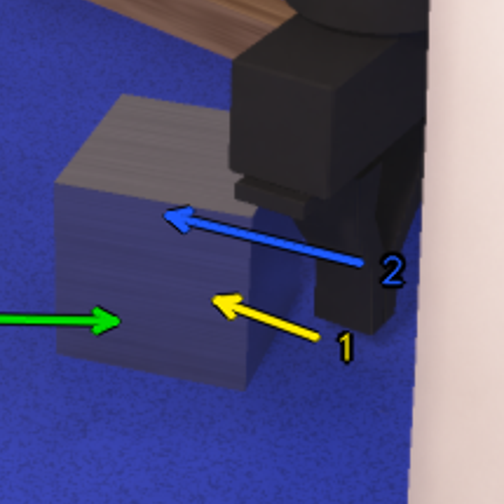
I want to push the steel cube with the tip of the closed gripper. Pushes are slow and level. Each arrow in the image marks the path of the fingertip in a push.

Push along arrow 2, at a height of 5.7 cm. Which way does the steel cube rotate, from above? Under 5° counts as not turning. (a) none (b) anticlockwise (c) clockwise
c

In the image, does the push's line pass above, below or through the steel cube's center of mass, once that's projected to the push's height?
Below it

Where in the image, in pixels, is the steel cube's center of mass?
(182, 239)

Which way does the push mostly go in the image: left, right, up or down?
left

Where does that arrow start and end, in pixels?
From (360, 262) to (169, 215)
